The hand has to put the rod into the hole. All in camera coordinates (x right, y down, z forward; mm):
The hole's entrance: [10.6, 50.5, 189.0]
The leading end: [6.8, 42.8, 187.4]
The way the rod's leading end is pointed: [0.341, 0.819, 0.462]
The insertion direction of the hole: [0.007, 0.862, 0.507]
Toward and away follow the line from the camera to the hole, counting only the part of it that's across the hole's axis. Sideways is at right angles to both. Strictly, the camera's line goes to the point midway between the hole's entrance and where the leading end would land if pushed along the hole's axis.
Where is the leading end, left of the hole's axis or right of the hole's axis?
Left

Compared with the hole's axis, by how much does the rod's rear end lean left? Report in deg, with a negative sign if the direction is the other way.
20

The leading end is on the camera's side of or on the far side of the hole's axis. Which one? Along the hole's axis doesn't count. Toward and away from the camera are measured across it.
Far side
